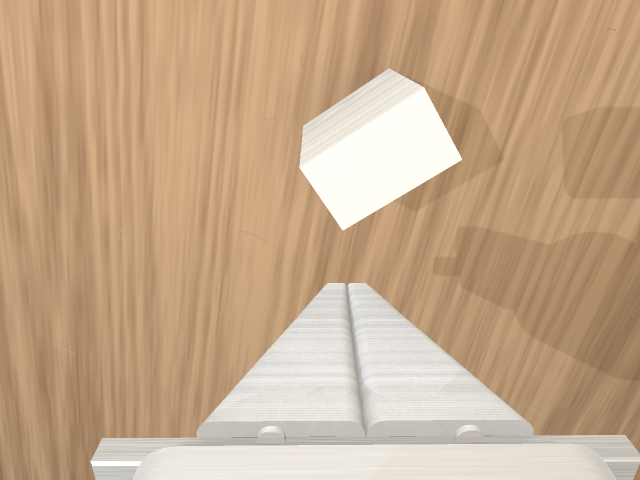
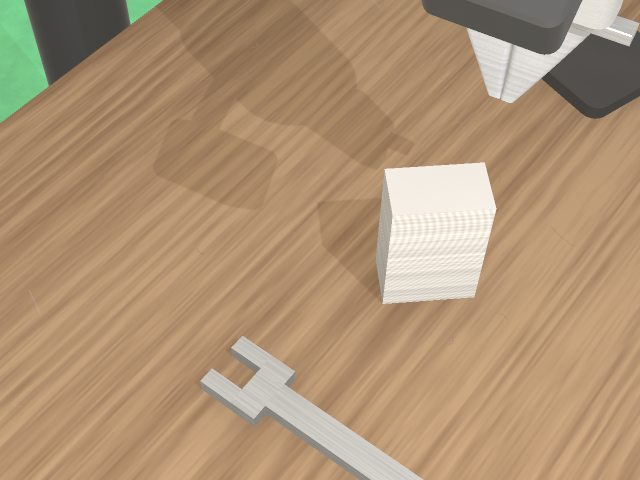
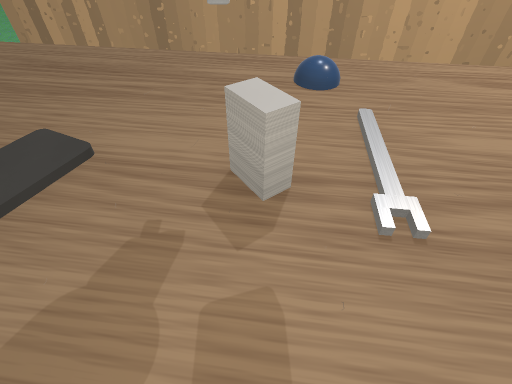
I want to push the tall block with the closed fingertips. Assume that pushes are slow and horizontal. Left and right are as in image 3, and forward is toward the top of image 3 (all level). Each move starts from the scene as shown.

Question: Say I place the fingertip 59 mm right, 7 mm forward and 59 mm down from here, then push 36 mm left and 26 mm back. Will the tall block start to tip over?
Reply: Yes.

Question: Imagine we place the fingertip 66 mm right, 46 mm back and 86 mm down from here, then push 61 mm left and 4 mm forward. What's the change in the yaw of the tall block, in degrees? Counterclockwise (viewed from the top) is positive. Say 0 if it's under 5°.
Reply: -62

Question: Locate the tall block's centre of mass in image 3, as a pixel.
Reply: (260, 140)
